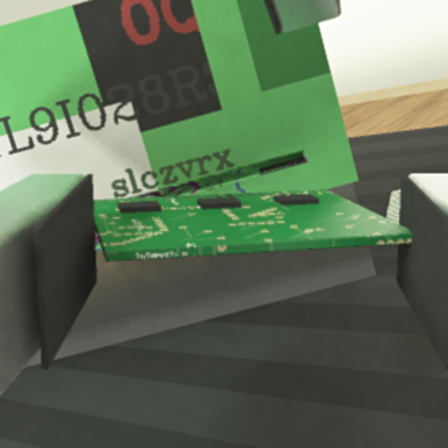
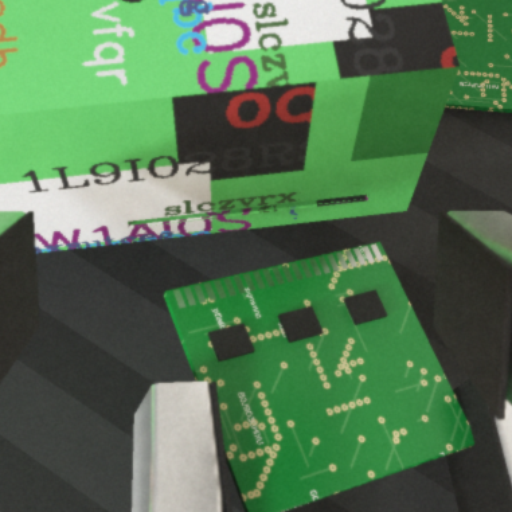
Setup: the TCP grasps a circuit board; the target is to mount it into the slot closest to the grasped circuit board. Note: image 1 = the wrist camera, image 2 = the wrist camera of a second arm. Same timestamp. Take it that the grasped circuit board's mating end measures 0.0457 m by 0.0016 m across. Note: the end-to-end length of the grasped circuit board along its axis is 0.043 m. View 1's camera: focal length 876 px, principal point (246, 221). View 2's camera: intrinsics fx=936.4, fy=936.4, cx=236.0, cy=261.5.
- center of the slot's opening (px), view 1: (194, 186)
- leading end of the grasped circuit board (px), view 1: (210, 198)
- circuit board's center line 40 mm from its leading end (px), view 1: (262, 242)
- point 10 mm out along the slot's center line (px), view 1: (191, 197)
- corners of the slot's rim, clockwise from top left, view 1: (84, 211), (303, 151), (306, 161), (87, 220)
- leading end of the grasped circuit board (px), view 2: (276, 266)
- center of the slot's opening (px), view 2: (249, 210)
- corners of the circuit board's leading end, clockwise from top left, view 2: (166, 290), (378, 241), (375, 245), (165, 294)
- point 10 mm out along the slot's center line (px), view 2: (256, 257)
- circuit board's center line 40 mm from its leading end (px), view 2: (362, 465)
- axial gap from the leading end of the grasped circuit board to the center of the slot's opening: 12 mm
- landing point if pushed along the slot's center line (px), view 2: (267, 210)
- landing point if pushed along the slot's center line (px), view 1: (212, 185)
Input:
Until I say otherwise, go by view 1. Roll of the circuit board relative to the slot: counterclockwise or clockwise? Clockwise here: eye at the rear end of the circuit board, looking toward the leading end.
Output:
clockwise
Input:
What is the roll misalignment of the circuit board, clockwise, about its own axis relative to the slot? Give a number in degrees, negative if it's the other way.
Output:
15.5
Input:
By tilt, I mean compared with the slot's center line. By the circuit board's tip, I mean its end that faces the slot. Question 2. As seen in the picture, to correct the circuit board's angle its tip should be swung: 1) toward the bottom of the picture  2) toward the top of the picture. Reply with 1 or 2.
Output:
2
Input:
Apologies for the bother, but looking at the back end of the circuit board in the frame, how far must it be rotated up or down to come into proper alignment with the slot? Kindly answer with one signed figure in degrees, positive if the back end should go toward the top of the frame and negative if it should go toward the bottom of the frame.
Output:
-3.0°
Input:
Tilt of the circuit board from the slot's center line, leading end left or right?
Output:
left
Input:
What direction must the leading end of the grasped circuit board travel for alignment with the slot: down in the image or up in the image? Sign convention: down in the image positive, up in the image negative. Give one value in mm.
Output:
0
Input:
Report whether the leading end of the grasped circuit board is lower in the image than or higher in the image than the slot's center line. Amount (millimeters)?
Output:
0 mm
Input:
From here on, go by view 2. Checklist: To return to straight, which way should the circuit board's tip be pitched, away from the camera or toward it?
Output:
The tip should be pitched 1.9° away from the camera.
